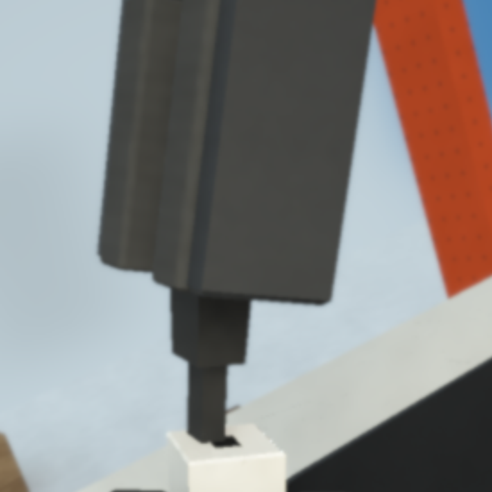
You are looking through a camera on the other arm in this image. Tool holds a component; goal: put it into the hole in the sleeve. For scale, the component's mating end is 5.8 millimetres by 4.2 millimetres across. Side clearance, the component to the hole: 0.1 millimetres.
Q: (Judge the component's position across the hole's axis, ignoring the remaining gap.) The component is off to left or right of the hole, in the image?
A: Left
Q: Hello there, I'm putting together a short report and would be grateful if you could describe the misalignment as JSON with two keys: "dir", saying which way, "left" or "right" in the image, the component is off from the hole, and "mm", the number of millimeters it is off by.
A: {"dir": "left", "mm": 2.9}
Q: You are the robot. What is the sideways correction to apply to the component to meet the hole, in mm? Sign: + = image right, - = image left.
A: +2.9 mm
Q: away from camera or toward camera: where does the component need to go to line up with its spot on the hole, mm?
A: toward camera, 1.4 mm
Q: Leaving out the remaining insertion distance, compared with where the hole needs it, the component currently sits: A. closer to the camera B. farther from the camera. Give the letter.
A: B
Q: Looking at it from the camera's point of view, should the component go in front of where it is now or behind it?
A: front
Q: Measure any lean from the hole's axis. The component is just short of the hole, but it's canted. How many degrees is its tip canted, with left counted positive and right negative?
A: +3°
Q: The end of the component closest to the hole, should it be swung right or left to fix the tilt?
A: It should be swung right.
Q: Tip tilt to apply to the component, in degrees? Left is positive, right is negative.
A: -3°
